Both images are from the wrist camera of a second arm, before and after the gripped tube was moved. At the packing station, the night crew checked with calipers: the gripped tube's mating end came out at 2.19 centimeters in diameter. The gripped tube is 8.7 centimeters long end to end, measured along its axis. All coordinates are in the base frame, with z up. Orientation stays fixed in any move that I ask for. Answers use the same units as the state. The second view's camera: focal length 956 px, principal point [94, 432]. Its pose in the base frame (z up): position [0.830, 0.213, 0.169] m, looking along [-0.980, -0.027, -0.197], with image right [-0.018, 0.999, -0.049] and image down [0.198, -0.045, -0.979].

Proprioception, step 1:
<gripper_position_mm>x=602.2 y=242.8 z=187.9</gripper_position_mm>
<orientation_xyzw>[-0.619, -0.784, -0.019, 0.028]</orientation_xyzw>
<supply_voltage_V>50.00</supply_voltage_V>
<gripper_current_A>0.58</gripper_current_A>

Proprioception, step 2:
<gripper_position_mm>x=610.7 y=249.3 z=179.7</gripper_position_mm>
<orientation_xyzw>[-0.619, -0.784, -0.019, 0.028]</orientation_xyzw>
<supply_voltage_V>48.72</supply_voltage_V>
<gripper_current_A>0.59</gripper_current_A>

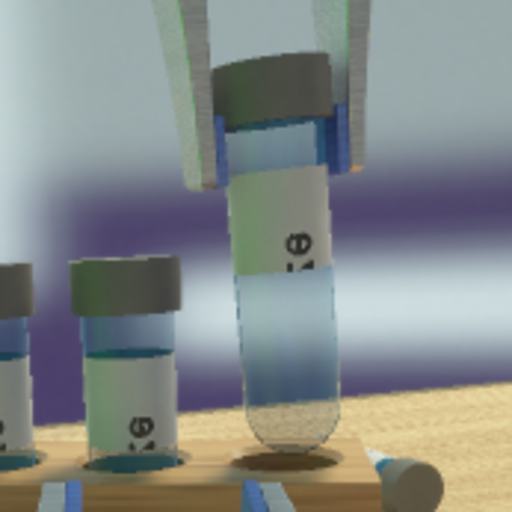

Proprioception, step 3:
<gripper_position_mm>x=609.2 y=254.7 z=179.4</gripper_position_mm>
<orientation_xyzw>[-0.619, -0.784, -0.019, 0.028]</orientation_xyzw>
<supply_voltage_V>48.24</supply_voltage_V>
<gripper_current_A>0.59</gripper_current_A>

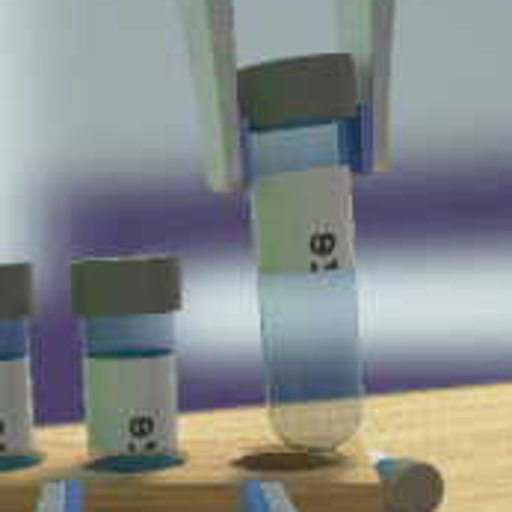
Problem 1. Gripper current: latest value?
0.59 A
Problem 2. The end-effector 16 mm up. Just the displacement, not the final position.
x=0.0 y=0.0 z=16.0
